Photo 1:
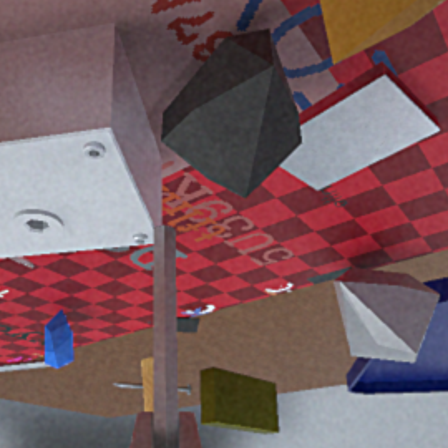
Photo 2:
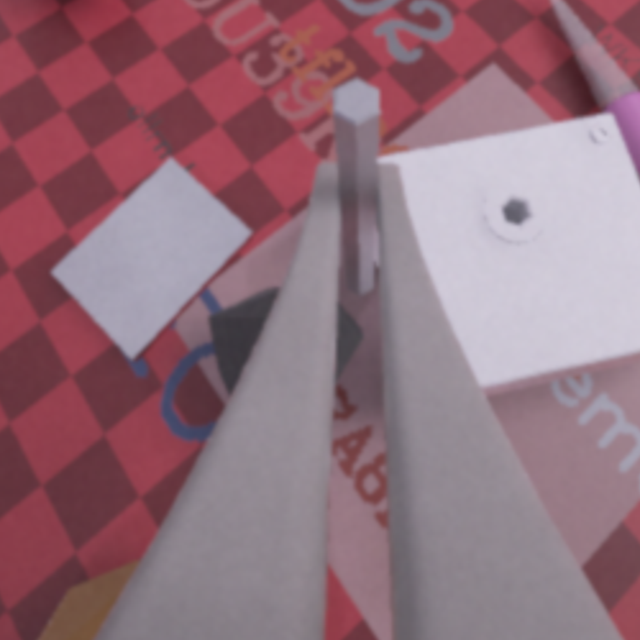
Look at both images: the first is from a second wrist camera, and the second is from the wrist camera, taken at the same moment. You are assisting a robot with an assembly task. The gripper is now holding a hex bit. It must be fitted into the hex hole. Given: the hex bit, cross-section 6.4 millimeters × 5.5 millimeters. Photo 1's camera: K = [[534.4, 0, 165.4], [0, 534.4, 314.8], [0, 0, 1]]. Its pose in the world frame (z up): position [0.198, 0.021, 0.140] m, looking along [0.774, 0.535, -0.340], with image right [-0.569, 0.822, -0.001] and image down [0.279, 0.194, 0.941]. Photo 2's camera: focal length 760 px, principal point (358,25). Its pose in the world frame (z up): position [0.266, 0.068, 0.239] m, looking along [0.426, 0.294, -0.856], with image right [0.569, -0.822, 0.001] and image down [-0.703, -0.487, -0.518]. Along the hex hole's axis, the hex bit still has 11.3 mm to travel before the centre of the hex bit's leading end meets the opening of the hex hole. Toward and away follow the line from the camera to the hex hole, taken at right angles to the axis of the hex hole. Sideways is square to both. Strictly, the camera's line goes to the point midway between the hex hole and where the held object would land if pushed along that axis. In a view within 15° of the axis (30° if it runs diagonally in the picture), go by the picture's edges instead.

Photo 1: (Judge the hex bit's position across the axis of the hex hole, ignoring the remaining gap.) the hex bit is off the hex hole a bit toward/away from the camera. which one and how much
toward, 23.7 mm

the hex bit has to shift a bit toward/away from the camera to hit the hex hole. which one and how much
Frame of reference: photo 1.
away, 23.7 mm

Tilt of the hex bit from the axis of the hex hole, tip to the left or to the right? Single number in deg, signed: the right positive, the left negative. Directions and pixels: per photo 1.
-1

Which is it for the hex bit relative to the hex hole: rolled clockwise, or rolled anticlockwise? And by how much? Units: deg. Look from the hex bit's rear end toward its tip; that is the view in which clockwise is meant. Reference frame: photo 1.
Clockwise, 11°

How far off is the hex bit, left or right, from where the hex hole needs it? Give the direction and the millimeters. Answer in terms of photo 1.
33.7 mm right

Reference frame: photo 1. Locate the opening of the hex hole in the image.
(37,226)

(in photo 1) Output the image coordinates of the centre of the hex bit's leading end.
(164,229)

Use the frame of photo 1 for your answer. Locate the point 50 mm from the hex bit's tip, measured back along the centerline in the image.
(165,433)

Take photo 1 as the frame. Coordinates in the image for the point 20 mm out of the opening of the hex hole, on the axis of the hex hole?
(31,290)

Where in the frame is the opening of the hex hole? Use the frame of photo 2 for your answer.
(515,211)

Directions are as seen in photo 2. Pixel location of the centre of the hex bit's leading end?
(360,280)

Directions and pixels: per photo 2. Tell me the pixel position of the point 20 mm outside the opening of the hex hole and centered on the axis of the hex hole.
(532,182)

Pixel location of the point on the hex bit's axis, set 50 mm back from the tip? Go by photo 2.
(358,198)

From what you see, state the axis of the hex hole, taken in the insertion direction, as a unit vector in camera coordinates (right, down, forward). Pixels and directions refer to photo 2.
[0.00, 0.52, 0.86]

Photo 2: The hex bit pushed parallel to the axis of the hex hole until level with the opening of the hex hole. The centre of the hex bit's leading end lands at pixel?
(360,292)

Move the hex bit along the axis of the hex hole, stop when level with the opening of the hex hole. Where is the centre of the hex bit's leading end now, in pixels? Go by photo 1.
(164,191)

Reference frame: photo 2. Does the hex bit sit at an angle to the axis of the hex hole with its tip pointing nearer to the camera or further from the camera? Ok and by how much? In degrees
Nearer, 1°
